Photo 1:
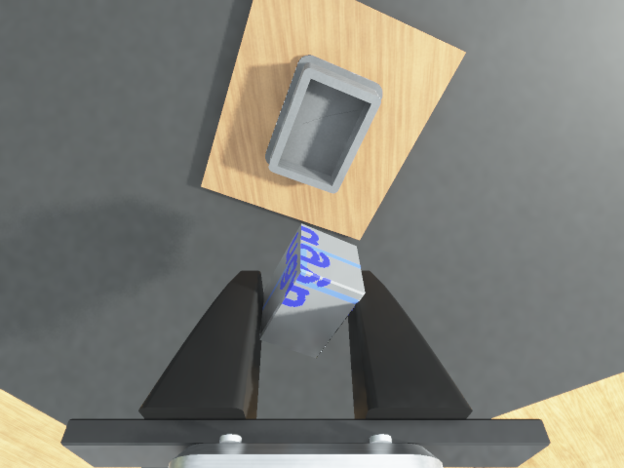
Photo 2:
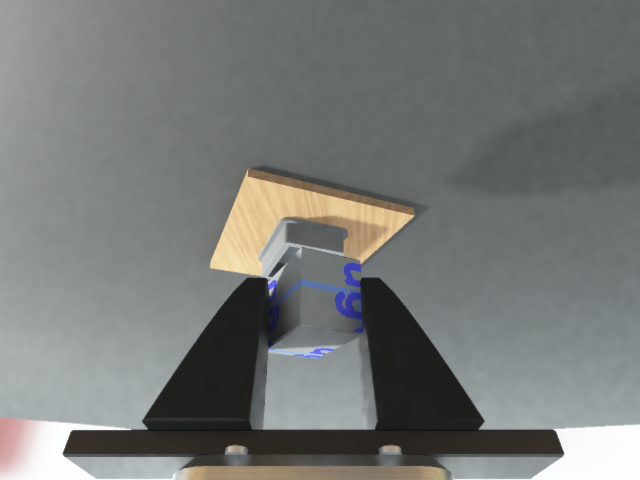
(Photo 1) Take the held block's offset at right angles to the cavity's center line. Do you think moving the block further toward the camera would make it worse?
No

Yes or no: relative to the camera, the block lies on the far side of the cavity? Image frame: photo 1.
Yes

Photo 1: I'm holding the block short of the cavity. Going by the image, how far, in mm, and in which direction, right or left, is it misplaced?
7 mm, left

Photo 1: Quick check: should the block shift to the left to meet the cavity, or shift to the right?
It should shift to the right.

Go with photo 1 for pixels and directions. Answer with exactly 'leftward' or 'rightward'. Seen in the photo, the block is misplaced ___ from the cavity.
leftward

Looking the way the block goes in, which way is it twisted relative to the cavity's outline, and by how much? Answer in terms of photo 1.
Clockwise, 4°

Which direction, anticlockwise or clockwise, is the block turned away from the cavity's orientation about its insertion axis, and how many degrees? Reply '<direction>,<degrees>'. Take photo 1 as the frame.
clockwise,4

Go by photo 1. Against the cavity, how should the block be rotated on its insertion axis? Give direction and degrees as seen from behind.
Anticlockwise 4°

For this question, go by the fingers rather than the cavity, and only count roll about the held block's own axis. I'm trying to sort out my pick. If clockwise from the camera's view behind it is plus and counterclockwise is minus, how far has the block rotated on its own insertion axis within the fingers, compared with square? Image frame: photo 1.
26°
